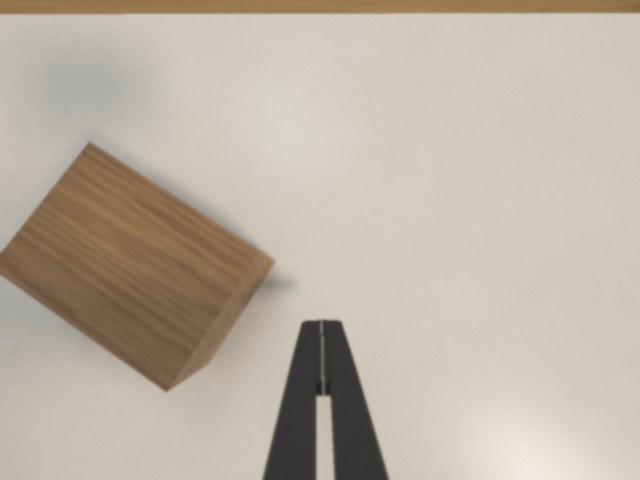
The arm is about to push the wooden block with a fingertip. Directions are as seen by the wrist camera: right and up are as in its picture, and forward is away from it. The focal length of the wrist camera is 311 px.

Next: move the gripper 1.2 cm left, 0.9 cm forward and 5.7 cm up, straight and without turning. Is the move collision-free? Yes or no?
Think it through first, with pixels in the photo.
Path of the gripper's tip: [321, 325] to [295, 197]
Height above the table: 3.1 cm to 3.1 cm
Nothing is in the way.
Answer: Yes

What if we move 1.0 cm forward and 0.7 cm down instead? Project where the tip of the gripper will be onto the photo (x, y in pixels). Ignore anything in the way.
[321, 334]

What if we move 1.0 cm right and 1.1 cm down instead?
[345, 349]

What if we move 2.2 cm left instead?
[271, 325]
